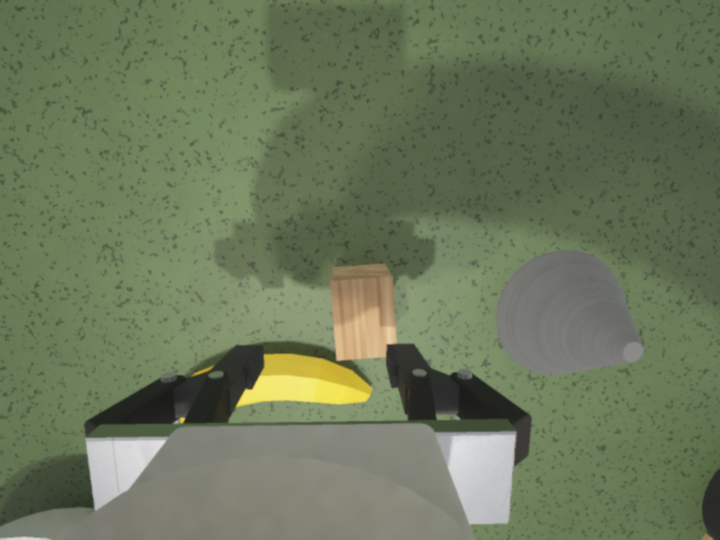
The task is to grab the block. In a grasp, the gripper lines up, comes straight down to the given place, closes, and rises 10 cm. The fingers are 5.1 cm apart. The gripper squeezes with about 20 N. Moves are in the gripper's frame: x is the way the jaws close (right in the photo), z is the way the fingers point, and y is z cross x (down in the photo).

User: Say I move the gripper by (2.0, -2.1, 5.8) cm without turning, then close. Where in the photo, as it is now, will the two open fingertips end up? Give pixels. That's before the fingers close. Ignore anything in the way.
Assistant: (321, 278) and (411, 278)

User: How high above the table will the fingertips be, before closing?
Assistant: 1.1 cm

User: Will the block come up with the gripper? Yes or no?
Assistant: Yes
